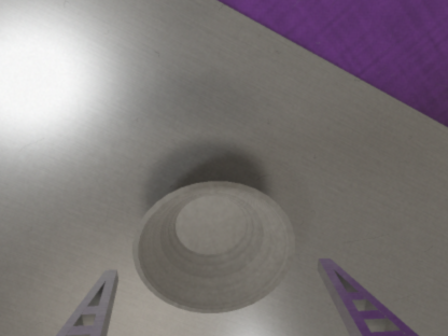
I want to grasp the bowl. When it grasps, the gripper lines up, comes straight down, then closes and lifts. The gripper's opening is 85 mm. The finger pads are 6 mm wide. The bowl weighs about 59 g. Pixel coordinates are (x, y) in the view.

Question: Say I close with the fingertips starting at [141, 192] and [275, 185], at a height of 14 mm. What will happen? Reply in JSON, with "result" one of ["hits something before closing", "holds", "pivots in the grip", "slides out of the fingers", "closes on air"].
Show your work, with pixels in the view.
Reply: Way in: clear.
The fingers overlap it by 18 mm from their tips.
They meet a corner or a slope.
That's too steep for friction to hold.
Answer: {"result": "slides out of the fingers"}
